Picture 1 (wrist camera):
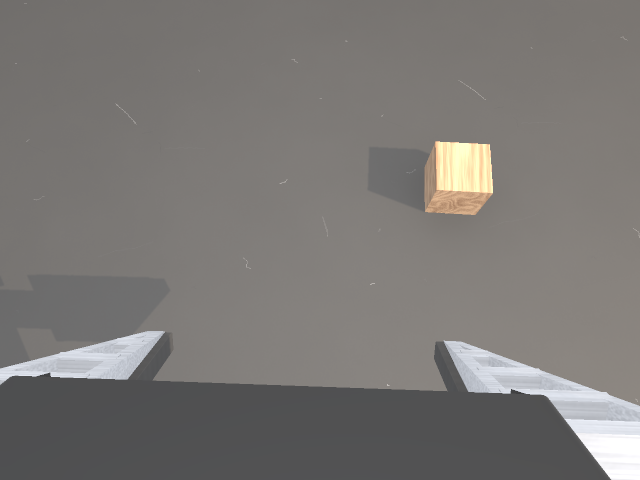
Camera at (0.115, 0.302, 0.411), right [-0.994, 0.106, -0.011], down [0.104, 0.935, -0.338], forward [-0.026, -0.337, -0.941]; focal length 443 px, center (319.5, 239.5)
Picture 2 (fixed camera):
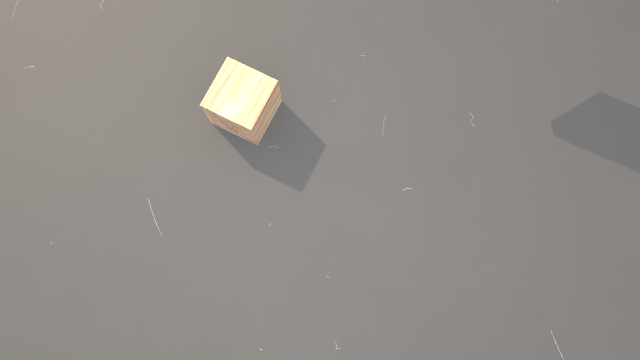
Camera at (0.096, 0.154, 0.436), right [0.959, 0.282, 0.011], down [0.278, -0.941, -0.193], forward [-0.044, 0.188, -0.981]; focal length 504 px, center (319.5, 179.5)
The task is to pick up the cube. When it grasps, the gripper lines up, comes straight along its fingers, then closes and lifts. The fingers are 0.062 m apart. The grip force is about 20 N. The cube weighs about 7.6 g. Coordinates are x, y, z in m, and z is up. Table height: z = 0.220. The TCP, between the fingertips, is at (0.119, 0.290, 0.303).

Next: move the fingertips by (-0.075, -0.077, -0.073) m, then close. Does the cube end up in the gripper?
Yes

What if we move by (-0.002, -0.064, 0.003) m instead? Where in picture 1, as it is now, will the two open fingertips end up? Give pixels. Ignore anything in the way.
(179, 106) and (400, 111)

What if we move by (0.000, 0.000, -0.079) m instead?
(235, 364) and (389, 370)
